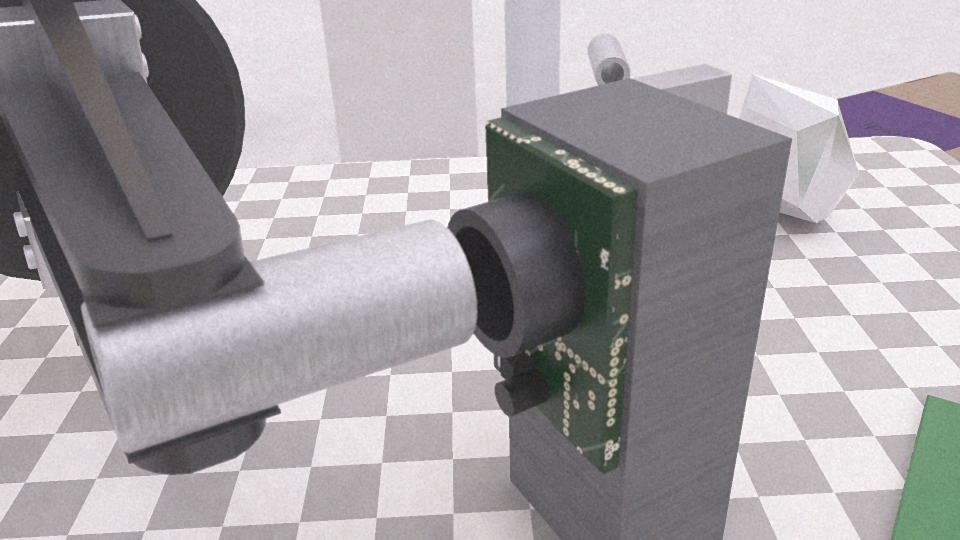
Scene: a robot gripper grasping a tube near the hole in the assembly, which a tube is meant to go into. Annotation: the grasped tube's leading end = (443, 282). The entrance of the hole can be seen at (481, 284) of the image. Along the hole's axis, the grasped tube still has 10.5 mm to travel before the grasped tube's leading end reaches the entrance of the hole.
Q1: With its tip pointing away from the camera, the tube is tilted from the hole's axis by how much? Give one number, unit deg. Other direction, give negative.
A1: +3
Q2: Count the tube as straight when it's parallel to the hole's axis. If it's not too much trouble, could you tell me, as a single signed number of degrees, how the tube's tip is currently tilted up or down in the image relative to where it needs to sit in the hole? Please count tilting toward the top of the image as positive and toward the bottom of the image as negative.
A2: -2°
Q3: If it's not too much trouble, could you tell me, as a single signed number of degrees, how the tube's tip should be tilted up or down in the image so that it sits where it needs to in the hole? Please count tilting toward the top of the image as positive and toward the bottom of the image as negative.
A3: +2°
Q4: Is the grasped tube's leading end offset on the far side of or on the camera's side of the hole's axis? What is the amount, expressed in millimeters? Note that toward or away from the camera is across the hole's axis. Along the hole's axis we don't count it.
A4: camera's side, 9.5 mm
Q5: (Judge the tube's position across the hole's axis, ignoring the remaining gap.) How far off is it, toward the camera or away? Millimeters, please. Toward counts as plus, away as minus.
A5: +9.5 mm
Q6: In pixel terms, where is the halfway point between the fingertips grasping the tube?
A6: (196, 373)
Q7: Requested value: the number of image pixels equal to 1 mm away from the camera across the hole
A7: 2.4
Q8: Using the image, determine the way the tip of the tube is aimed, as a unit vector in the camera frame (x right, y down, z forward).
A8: [0.85, -0.24, 0.47]
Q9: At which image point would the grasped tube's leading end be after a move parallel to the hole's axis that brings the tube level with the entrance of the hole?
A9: (501, 263)
